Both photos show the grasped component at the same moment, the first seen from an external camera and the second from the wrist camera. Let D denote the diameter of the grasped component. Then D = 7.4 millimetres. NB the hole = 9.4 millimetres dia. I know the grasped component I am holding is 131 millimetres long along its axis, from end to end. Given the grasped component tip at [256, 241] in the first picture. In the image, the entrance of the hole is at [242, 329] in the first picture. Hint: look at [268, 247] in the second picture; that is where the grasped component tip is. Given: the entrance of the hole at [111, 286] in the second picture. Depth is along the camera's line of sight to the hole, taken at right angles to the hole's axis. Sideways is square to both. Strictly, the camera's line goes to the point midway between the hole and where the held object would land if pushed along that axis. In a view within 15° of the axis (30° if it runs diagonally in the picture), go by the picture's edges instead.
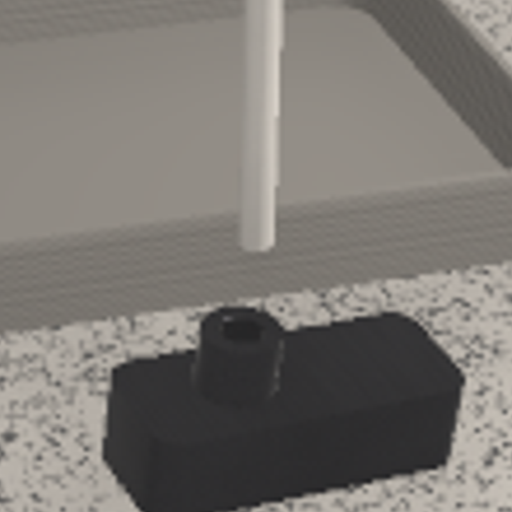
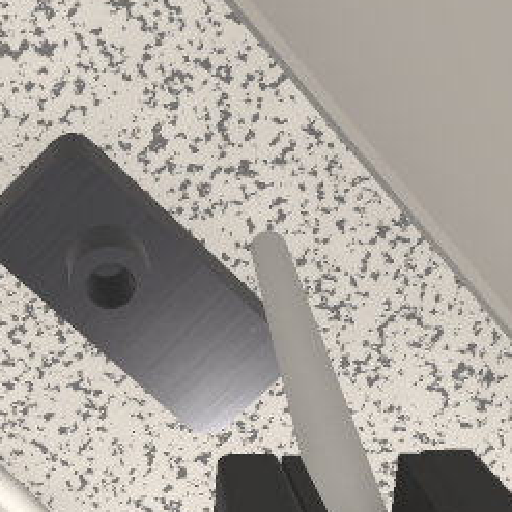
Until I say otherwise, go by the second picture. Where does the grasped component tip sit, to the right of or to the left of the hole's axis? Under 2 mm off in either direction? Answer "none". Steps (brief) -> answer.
Tip at [268, 247], hole at [111, 286]
Gap along the axis ≈ 0.7 mm
Pushed straight in, it lands at [267, 246]
Its miss has a component of 160.8 px right
Scale that way ≈ 4.87 px/mm
Offset = 160.8 / 4.87 = 33.0 mm
Final answer: right
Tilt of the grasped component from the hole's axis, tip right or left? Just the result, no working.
right
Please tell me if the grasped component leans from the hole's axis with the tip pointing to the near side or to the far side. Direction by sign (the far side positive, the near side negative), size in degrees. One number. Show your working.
If it were straight, the grasped component would be seen about 23° from end-on
It's seen about 17° from end-on
Its tail end leans 23 - 17 = 6° to the near side, so its tip points to the far side
Final answer: 6
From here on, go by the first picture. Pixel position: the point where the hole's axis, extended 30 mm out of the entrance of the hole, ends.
[259, 205]
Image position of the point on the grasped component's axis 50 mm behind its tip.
[262, 46]
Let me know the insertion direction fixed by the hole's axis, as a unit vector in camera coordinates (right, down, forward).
[-0.03, 0.78, 0.62]
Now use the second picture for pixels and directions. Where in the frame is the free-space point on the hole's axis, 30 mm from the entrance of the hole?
[120, 349]
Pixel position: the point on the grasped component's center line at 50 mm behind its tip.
[296, 338]
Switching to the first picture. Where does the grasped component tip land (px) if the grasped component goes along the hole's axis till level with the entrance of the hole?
[256, 243]
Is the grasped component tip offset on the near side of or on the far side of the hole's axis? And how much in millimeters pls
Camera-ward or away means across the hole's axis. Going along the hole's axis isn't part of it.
far side, 33.2 mm
